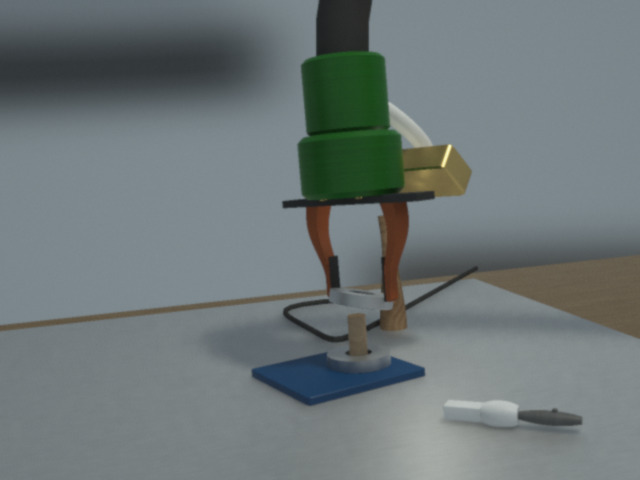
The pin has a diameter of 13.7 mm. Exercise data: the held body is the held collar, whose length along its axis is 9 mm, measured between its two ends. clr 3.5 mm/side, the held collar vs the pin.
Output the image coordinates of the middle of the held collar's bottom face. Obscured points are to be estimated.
[360, 304]
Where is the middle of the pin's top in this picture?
[356, 315]
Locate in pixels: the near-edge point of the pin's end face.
[356, 317]
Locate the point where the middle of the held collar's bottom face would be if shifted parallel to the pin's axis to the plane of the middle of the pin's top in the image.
[361, 314]
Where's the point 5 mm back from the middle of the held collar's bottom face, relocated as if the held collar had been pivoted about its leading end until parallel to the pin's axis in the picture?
[360, 298]
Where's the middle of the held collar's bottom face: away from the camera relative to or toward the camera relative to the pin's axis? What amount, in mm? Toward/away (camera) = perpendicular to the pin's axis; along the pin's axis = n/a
Unclear from this view: somewhere between 7.0 mm toward and 8.0 mm away. I'd look again from closer, or from another side.
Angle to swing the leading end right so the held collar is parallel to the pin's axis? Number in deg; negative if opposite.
11
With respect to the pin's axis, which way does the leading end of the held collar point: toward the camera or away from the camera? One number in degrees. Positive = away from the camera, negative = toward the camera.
-6
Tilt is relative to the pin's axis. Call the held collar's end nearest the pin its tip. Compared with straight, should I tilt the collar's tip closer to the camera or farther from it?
Farther from the camera.
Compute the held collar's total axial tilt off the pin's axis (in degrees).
12°
